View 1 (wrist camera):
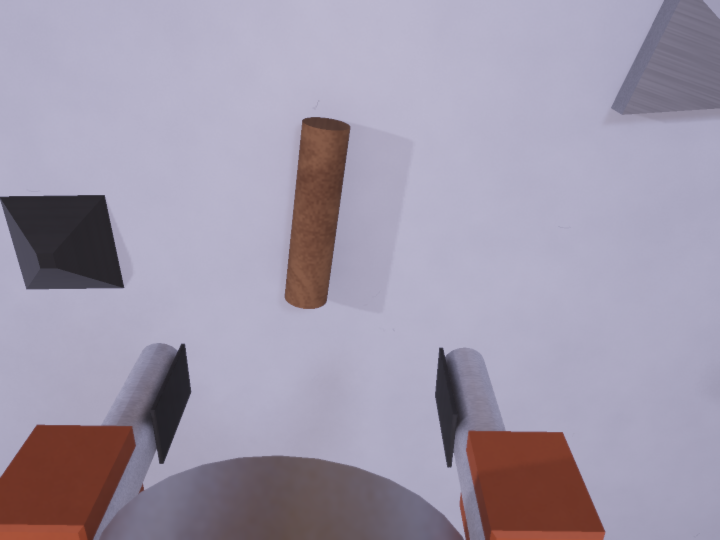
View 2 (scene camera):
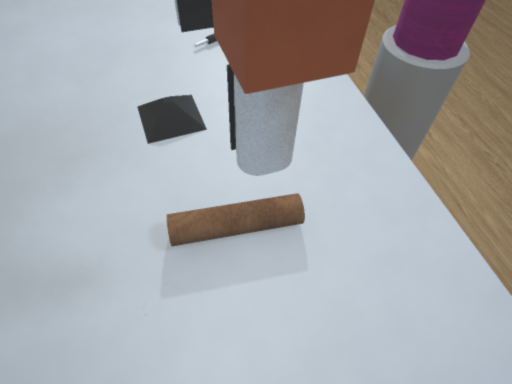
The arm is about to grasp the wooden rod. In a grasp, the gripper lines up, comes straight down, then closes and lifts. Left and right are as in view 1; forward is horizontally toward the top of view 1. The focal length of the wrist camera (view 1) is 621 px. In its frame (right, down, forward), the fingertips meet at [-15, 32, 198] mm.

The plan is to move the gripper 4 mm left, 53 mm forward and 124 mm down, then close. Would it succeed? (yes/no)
yes

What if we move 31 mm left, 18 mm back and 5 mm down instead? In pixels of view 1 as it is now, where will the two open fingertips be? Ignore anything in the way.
[107, 404] and [341, 408]

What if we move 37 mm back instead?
[200, 455] and [430, 459]

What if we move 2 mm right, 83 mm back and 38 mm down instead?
[238, 474] and [420, 477]
